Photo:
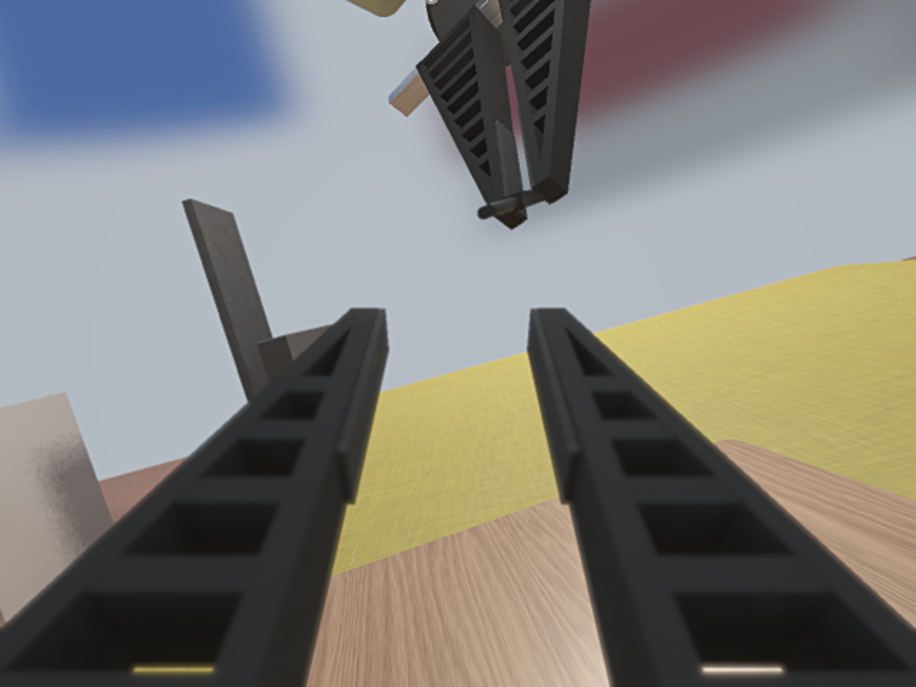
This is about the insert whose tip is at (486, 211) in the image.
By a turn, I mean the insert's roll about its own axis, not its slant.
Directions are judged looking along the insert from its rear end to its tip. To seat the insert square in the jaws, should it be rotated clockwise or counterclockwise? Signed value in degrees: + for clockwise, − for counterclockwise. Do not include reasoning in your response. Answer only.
+13
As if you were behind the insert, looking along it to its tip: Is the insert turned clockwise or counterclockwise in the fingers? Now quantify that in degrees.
13 deg counterclockwise
